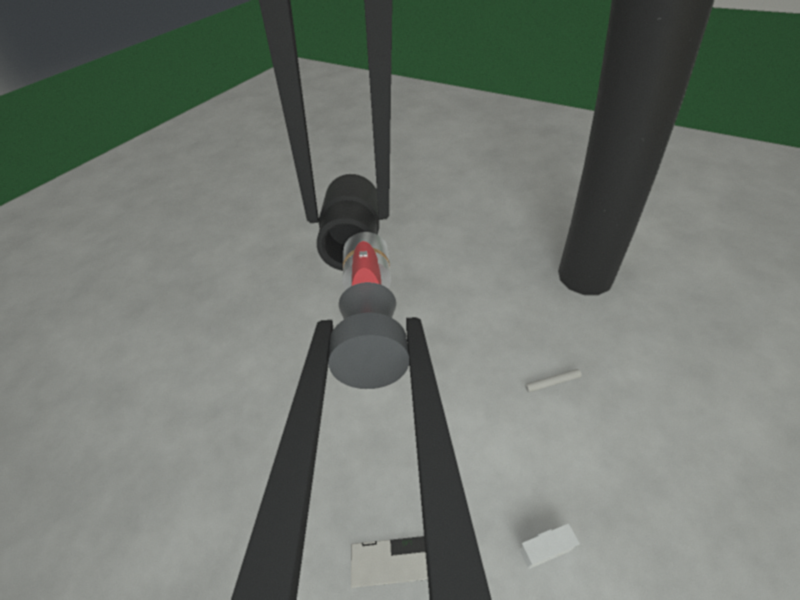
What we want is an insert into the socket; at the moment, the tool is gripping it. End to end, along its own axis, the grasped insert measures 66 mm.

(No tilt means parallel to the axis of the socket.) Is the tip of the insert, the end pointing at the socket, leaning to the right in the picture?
No
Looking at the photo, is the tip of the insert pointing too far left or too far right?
It's pointing too far left.
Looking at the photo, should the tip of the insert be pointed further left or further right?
It should be pointed further right.
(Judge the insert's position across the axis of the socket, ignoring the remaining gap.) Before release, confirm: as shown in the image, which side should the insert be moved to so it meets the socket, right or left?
Left
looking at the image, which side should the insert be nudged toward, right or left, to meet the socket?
left
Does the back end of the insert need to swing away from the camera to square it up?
No
